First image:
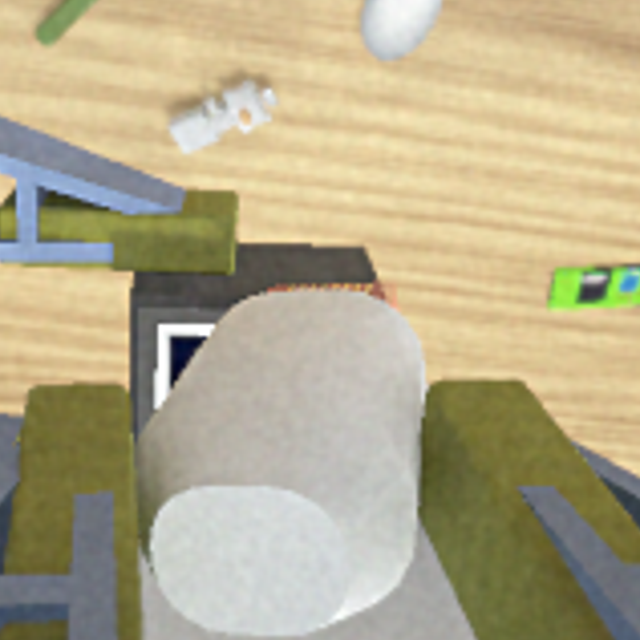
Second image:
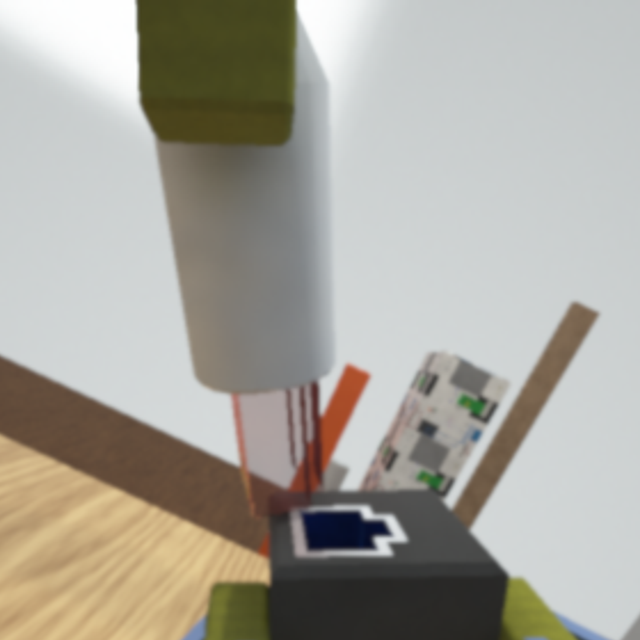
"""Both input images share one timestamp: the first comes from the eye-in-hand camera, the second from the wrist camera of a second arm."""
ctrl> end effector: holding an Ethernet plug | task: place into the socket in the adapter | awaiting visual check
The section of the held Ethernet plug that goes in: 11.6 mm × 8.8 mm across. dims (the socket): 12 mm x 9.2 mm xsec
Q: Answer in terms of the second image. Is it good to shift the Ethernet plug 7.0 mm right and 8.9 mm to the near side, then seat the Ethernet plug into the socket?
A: Not yet. Swing the Ethernet plug's rear end 4° right and 13° to the far side, pivoting on its tip. Turn it 9° clockwise, as seen from its rear end. Then make that move, and push it straight in.
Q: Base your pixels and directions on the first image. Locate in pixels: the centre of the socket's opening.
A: (230, 369)
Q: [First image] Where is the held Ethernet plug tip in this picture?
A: (334, 317)
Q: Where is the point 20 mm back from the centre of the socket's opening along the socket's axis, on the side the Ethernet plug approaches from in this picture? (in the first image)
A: (234, 479)
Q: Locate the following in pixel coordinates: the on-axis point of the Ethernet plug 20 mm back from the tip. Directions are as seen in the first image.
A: (305, 398)
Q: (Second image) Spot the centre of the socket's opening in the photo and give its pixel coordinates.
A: (335, 529)
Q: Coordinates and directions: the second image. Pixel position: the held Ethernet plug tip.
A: (274, 489)
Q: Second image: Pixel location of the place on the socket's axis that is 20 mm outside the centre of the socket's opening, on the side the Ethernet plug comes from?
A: (342, 328)
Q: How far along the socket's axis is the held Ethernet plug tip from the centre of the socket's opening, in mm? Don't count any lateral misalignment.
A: 1.6 mm
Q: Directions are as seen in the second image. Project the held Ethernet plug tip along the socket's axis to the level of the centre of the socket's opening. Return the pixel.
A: (274, 502)
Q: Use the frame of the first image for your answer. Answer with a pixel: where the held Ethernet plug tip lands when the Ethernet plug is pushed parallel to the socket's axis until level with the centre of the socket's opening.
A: (332, 311)
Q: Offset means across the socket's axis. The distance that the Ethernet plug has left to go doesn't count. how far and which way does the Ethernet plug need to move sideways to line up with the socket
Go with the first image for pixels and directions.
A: 10.3 mm left
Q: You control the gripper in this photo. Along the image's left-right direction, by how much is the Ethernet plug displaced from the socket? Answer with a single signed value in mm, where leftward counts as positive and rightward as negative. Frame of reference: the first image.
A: -10.3 mm
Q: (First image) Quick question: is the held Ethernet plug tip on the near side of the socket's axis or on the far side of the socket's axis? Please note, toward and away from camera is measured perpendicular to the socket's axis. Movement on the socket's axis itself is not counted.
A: near side
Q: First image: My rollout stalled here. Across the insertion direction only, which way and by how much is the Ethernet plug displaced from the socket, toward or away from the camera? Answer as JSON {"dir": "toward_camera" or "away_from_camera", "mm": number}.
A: {"dir": "toward_camera", "mm": 4.6}
